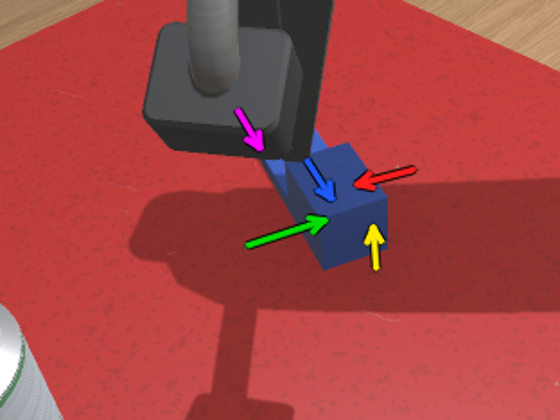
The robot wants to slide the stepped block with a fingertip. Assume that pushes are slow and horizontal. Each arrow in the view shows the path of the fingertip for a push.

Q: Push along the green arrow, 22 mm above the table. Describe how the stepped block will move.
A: It slides, and turns counterclockwise by about 15° (seen from above).

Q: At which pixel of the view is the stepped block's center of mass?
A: (325, 193)

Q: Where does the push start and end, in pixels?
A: From (248, 245) to (324, 220)
